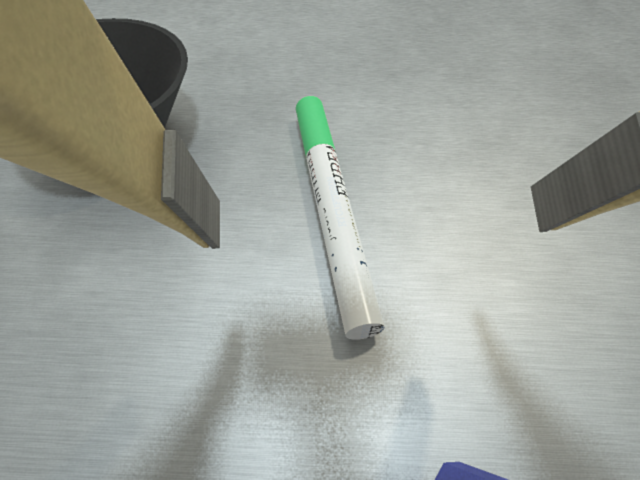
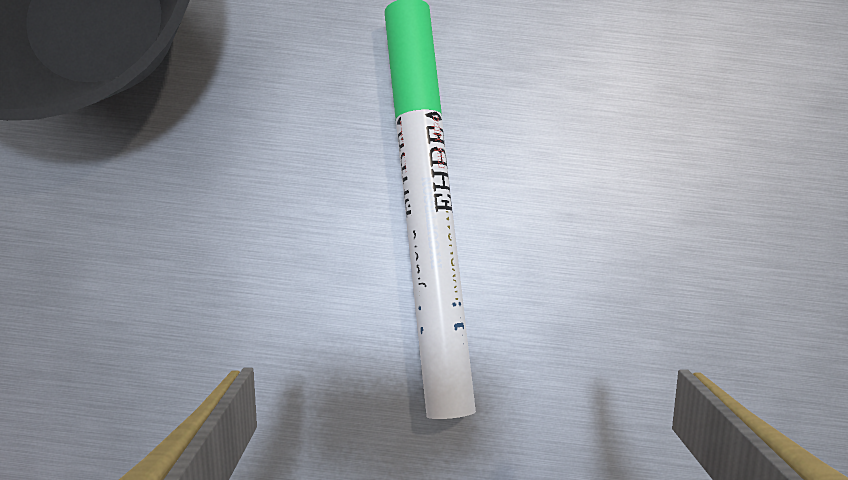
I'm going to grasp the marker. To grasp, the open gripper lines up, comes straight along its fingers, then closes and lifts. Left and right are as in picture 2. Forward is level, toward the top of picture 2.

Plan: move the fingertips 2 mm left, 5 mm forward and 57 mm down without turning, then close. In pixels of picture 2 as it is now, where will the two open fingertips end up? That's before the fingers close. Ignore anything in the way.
[300, 358] and [590, 359]

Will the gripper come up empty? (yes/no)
no

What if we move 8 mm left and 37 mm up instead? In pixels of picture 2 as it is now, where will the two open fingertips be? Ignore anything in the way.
[141, 428] and [724, 431]

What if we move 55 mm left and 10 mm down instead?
[41, 391] and [430, 393]

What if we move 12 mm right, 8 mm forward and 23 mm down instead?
[326, 354] and [677, 356]

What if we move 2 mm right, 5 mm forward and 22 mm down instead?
[287, 367] and [643, 369]
